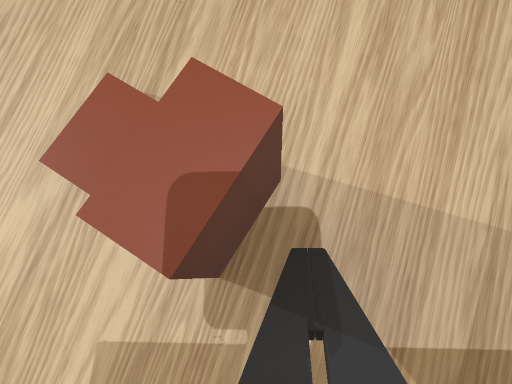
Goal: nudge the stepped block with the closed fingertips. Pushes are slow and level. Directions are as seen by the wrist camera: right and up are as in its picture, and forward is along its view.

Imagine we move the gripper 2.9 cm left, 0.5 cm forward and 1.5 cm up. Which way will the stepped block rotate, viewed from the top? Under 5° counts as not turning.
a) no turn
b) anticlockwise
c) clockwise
a
